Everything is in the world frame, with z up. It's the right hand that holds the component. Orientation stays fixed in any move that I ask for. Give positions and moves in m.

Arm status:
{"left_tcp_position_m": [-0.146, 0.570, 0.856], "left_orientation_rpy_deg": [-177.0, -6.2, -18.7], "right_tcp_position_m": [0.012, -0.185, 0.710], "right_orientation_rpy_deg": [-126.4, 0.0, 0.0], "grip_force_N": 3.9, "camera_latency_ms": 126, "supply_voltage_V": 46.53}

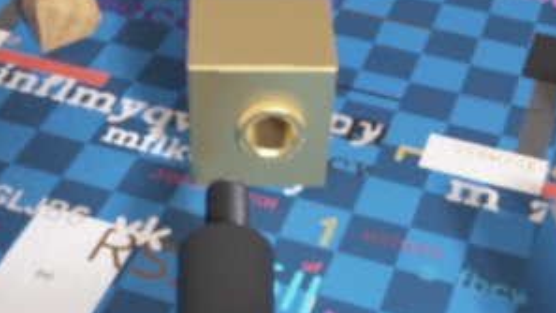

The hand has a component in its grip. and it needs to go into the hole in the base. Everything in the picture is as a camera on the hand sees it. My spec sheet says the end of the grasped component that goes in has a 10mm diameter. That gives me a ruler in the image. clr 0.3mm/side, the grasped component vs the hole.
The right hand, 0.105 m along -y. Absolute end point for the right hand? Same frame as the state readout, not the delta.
[0.012, -0.290, 0.710]
